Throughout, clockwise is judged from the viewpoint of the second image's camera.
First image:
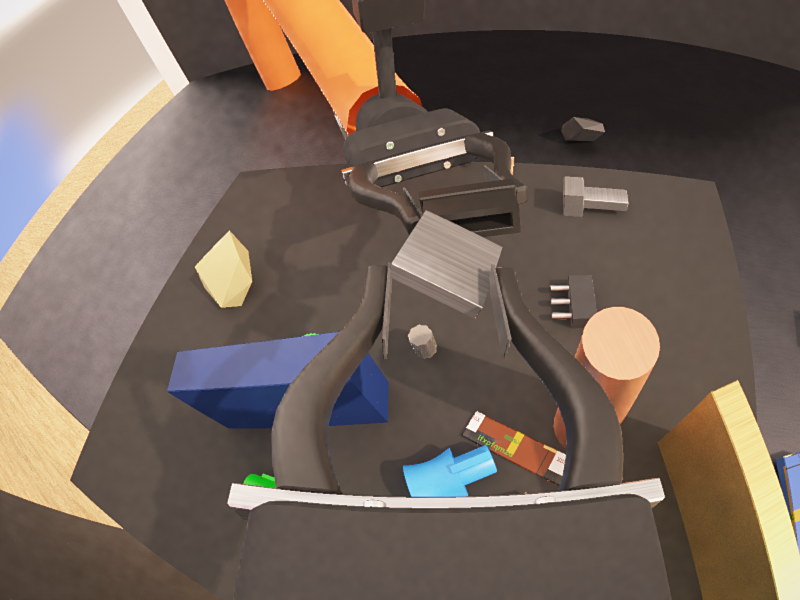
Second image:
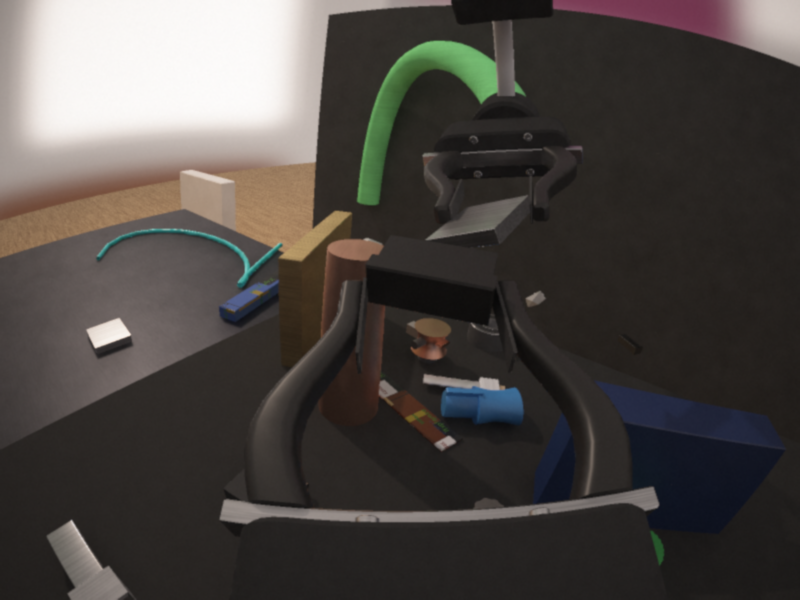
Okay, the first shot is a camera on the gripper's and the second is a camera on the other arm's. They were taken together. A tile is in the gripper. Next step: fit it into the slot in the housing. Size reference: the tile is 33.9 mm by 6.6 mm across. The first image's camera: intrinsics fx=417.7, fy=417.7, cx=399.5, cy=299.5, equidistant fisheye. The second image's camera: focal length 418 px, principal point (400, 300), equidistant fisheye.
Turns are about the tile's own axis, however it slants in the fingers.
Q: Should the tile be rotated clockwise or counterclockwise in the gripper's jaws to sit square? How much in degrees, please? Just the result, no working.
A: 16 degrees clockwise
